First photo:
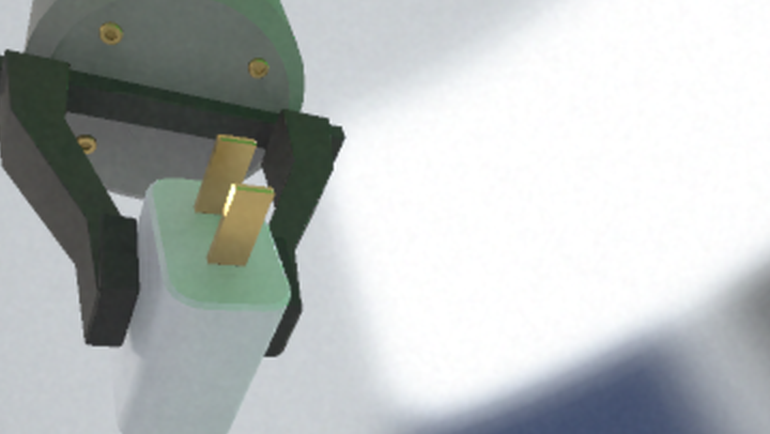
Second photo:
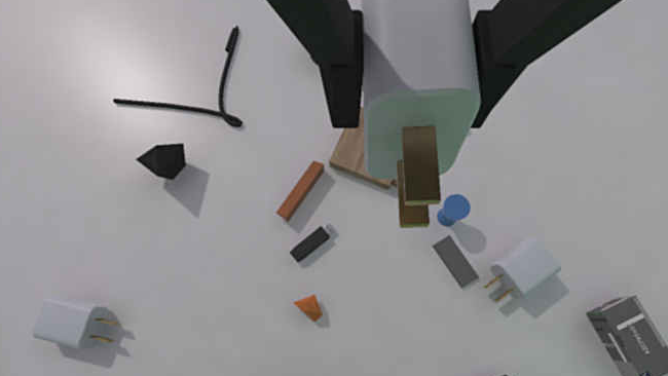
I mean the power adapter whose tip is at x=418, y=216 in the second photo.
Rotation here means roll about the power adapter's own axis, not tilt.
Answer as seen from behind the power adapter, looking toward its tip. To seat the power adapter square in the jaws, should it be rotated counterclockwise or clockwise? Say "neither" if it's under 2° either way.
Counterclockwise
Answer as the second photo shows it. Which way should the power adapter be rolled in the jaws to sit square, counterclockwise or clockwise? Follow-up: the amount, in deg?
5° clockwise
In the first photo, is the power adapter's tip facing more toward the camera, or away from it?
Toward
